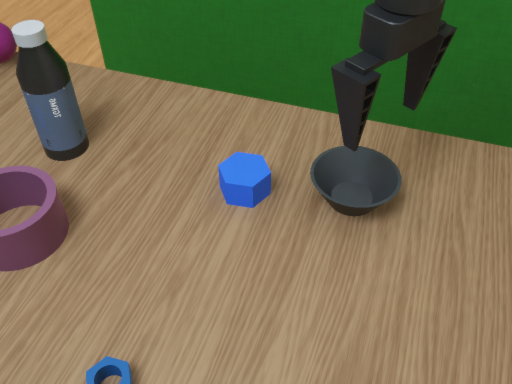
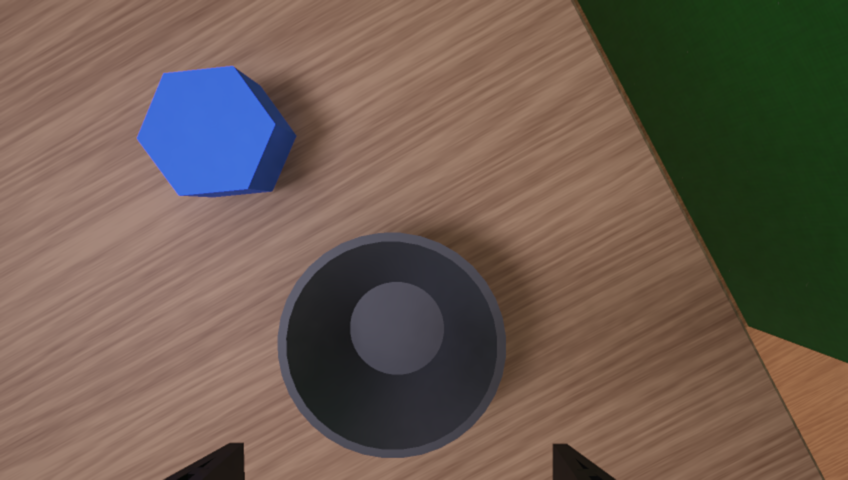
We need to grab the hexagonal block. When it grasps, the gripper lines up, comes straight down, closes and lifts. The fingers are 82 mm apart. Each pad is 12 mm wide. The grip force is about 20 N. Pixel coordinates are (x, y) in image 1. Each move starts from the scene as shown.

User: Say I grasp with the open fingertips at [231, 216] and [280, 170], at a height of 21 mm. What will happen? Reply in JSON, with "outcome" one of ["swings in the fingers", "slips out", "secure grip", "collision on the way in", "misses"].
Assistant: {"outcome": "slips out"}

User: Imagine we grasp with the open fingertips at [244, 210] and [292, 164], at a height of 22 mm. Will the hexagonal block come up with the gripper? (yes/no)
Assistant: no

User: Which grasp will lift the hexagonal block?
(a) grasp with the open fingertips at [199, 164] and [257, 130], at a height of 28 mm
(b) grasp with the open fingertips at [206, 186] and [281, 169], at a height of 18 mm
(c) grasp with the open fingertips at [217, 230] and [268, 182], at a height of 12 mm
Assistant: (b)
